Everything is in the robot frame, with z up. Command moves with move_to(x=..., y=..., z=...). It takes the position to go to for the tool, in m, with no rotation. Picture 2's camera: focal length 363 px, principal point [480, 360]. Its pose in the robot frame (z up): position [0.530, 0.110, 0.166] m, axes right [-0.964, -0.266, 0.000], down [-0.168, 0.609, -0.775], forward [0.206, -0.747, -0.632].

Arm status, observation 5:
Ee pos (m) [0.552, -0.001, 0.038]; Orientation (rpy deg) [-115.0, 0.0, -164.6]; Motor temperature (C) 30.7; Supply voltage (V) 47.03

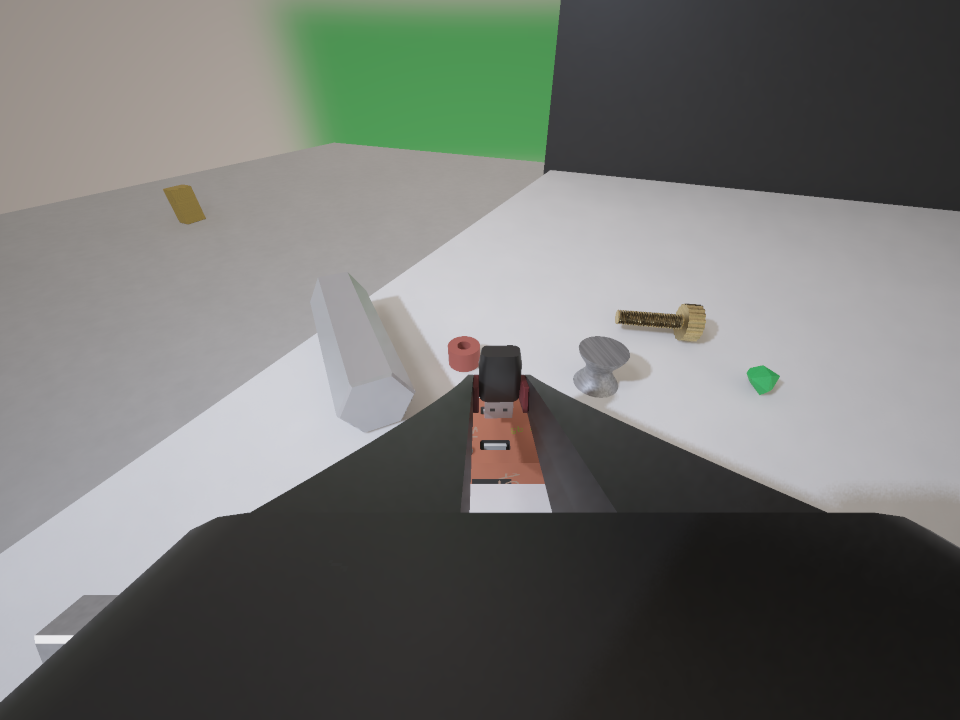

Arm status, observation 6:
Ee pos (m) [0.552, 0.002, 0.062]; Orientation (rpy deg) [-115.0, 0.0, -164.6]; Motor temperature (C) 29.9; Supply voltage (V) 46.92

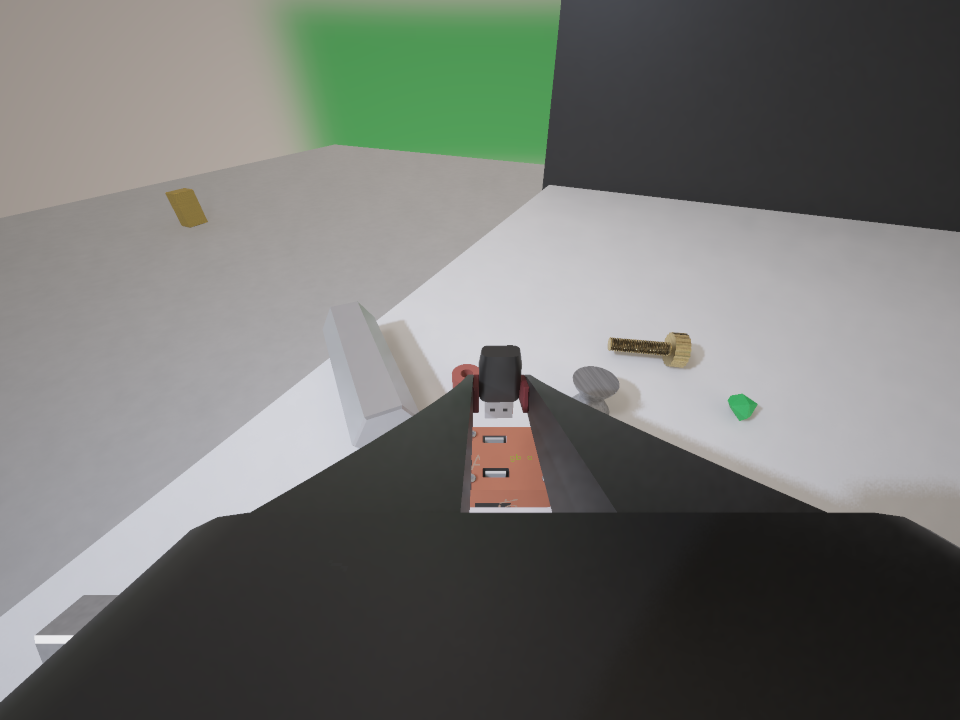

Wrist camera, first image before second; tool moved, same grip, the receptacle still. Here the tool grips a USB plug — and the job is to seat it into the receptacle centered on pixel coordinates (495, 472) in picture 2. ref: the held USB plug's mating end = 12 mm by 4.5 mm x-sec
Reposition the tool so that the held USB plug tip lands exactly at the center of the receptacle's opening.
move_to(x=0.550, y=0.009, z=0.030)
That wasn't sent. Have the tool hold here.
move_to(x=0.552, y=0.002, z=0.062)
